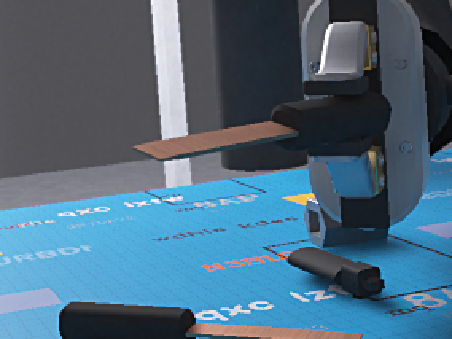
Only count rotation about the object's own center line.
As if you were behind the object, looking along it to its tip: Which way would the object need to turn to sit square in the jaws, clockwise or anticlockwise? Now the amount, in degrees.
Clockwise, 15.4°

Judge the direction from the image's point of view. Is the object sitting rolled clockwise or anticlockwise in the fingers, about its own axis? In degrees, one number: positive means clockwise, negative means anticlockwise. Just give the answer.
+15.4

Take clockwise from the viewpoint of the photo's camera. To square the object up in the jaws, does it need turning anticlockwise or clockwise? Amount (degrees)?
Anticlockwise, 15.4°

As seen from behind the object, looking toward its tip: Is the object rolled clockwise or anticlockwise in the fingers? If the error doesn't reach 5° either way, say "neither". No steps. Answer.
Anticlockwise
